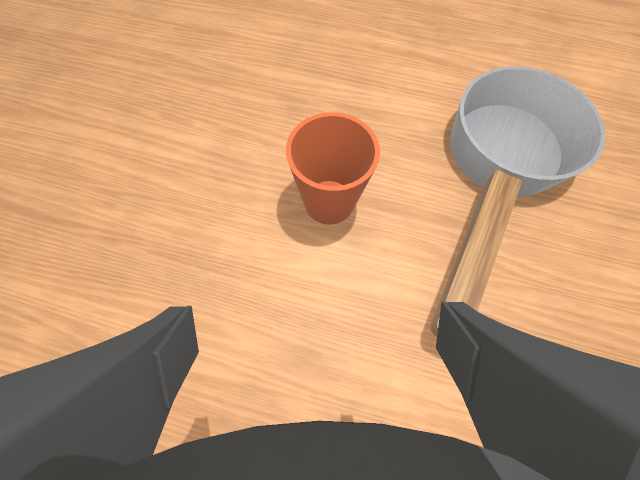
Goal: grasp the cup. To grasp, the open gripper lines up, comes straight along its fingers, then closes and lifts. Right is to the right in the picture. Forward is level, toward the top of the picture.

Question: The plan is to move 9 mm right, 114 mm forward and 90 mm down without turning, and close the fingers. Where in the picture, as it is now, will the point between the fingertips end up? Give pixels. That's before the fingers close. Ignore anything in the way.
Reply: (331, 173)

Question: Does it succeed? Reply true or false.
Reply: true
